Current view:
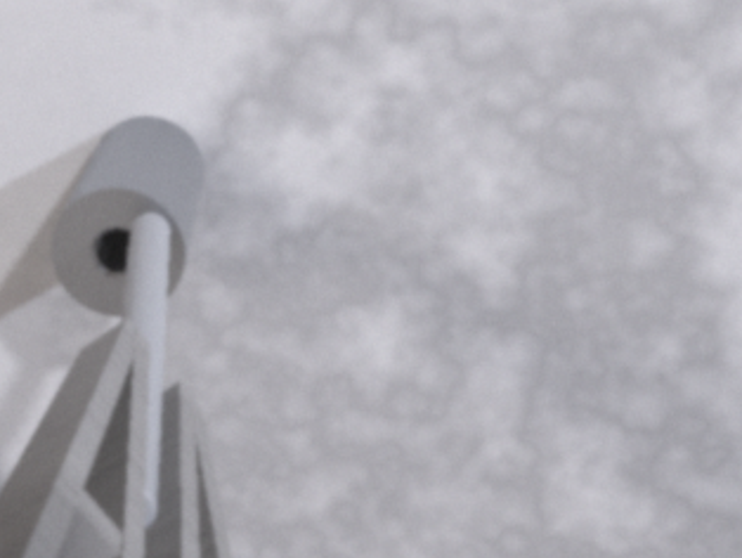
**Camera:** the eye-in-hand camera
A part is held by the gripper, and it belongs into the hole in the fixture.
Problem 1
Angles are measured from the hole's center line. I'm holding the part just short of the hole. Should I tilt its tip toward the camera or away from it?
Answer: Away from the camera.
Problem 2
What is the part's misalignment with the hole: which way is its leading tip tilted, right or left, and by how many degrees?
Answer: Left, 5 degrees
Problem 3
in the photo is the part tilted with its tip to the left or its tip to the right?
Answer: left
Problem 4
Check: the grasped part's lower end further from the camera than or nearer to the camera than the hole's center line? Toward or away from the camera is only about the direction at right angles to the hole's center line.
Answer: Nearer
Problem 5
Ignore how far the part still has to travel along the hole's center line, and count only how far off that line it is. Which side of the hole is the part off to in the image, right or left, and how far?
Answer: Right, 2.7 mm
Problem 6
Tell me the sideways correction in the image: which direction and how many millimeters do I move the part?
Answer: Left, 2.7 mm
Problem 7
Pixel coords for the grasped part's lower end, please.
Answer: (150, 229)
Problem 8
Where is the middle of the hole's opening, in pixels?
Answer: (117, 253)
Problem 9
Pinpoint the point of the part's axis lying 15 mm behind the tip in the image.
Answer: (145, 290)
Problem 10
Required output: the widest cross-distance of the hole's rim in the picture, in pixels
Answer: 46 px
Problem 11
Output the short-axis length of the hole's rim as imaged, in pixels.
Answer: 43 px
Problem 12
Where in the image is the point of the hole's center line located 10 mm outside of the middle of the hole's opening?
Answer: (104, 288)
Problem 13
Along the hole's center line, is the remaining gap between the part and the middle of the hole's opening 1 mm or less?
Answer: Yes
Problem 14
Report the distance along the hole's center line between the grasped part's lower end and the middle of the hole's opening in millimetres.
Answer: 0.3 mm
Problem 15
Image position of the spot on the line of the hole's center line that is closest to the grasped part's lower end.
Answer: (117, 254)
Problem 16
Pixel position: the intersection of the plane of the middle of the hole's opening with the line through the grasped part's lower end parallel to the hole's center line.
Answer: (150, 228)
